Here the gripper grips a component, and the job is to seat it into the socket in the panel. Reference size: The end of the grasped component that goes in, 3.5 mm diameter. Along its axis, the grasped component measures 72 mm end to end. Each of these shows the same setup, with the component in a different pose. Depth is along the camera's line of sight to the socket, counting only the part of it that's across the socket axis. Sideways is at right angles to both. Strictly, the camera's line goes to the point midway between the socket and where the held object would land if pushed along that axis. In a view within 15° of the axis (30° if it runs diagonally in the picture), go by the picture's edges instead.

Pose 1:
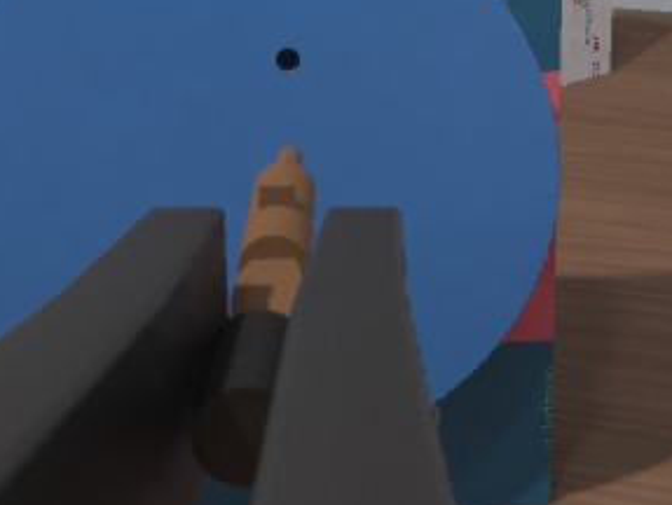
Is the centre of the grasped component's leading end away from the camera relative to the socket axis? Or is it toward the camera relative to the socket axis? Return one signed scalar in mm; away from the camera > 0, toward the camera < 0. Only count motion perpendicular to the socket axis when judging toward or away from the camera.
-1.2
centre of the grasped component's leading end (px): (290, 157)
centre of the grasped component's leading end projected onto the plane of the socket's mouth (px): (305, 56)
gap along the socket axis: 54.6 mm

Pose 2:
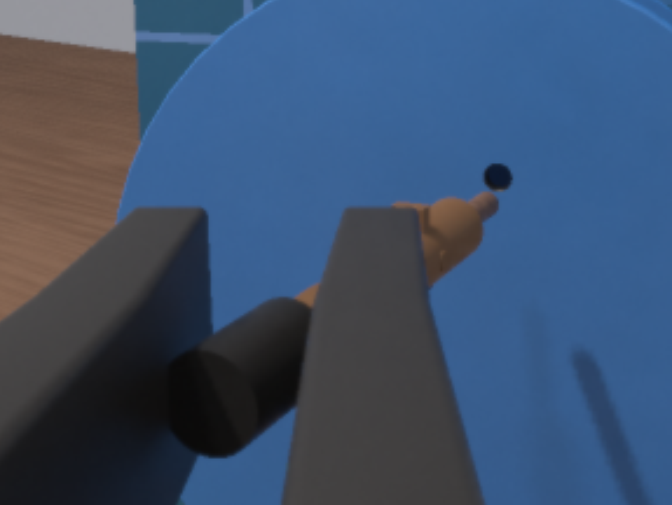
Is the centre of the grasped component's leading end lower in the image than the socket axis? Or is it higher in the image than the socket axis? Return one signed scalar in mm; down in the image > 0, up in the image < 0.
0.6
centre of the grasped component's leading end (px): (487, 203)
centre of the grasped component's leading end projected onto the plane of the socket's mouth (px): (506, 182)
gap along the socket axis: 12.2 mm

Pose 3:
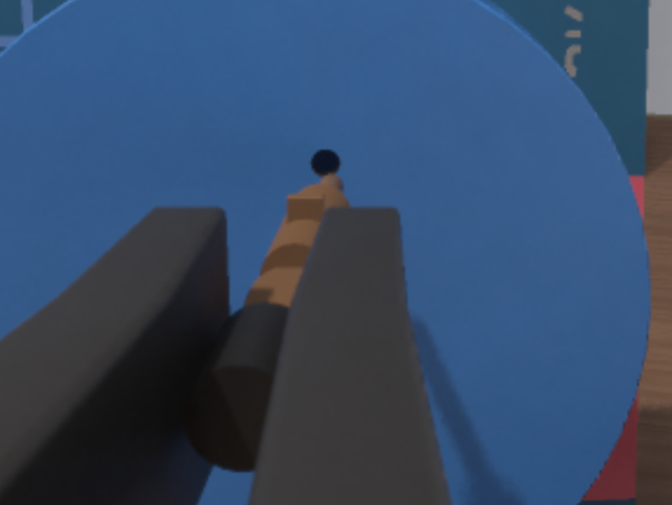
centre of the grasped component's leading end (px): (331, 186)
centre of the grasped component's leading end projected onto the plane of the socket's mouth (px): (332, 163)
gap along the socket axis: 12.1 mm

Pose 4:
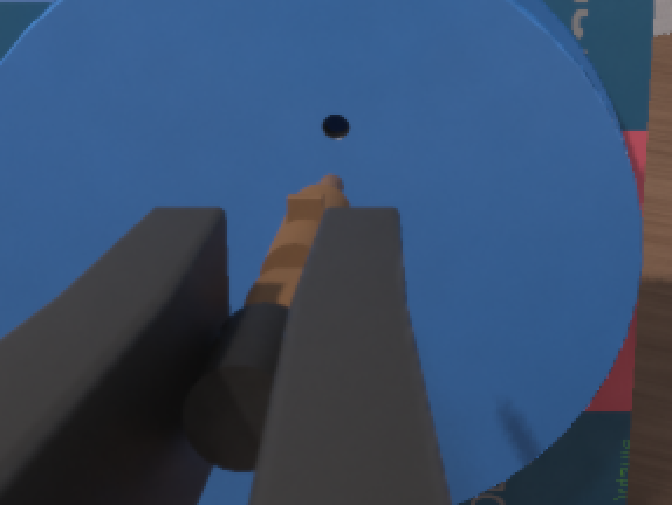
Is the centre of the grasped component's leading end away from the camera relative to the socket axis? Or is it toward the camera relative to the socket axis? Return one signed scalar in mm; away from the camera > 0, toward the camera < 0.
-2.6
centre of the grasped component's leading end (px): (331, 186)
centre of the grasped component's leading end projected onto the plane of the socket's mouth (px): (347, 114)
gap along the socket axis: 25.5 mm

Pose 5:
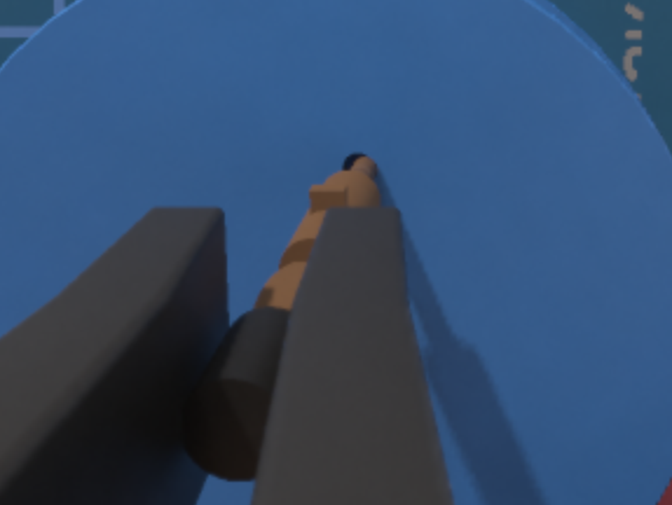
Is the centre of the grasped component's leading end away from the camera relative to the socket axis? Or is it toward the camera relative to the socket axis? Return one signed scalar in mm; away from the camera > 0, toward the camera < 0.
-0.4
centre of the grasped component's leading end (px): (365, 168)
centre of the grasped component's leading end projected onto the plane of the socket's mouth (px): (365, 167)
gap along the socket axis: 0.3 mm

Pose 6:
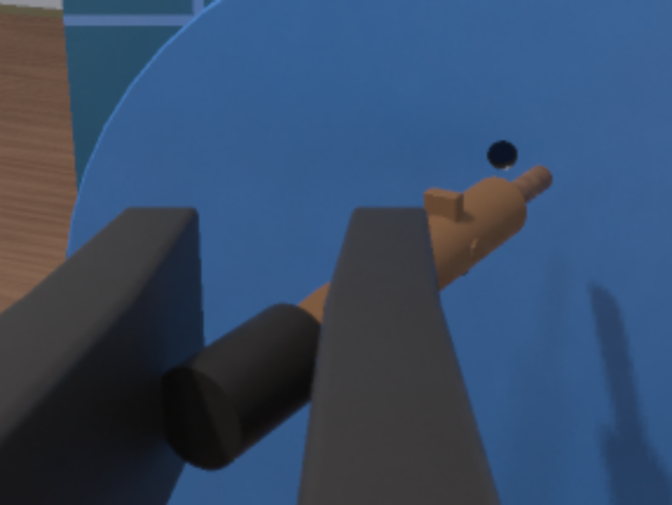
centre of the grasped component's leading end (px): (541, 177)
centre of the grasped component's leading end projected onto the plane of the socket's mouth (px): (537, 155)
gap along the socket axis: 10.2 mm

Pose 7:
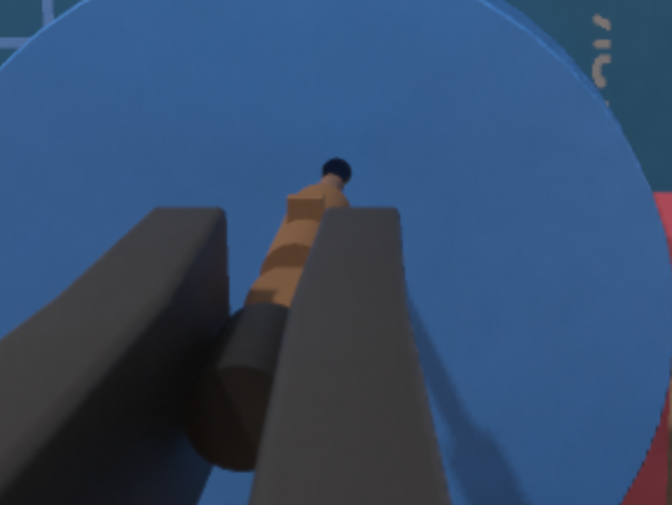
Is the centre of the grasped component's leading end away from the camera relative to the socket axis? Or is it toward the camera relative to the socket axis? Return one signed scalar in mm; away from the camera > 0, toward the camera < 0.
0.0
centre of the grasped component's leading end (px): (331, 186)
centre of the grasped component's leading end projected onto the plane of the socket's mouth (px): (336, 172)
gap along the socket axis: 7.0 mm
